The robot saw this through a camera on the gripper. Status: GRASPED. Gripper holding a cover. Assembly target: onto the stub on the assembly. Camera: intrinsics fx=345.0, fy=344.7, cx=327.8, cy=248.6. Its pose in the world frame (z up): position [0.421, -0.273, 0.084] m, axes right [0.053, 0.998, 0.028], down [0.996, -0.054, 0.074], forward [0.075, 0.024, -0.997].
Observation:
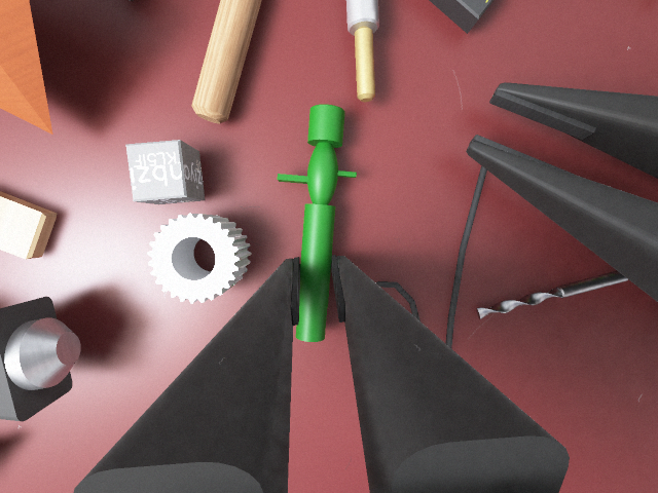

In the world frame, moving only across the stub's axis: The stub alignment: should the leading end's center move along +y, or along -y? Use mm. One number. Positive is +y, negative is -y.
12.5
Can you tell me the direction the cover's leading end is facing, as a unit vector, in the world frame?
[-0.99, 0.13, -0.01]
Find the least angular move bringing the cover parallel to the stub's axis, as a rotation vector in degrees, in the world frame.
[0, 0, 8]
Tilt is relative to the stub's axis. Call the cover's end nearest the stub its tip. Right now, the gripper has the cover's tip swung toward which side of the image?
Right
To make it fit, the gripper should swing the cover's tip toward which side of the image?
Left
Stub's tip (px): [366, 100]
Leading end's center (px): [327, 110]
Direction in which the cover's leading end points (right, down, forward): [0.08, -0.99, -0.06]
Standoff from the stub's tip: 1.8 mm
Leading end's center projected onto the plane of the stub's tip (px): [327, 104]
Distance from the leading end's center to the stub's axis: 12.7 mm
